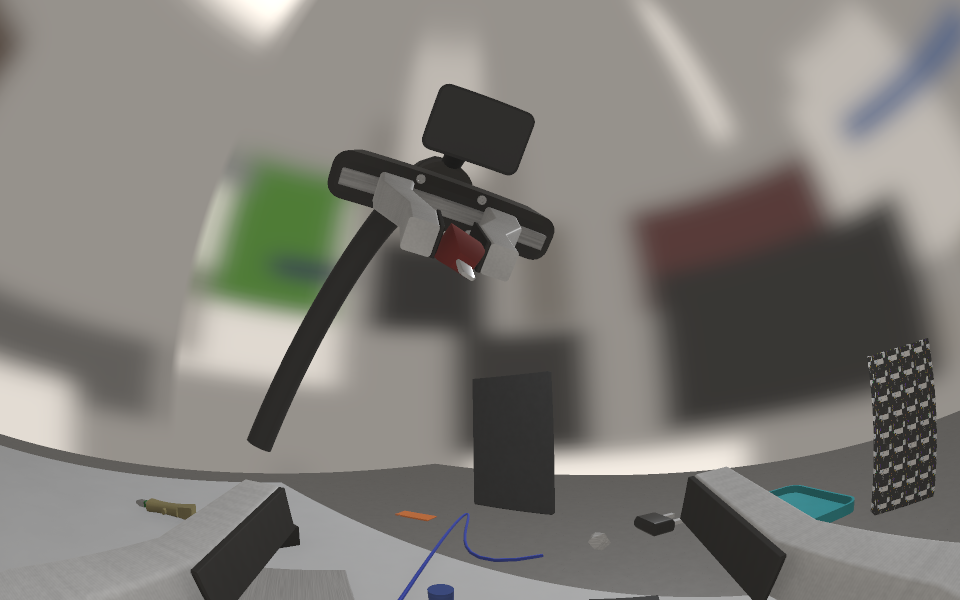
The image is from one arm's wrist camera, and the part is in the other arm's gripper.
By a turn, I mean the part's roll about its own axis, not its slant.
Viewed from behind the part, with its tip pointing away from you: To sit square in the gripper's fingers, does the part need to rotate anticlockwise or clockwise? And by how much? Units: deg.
clockwise, 15°

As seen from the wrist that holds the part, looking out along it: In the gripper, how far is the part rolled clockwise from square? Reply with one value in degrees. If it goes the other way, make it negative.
-15

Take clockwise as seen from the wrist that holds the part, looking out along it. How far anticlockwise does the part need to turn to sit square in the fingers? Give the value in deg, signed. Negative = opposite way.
-15

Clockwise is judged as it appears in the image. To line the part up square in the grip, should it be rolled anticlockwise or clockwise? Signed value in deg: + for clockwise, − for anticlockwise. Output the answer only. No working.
-15
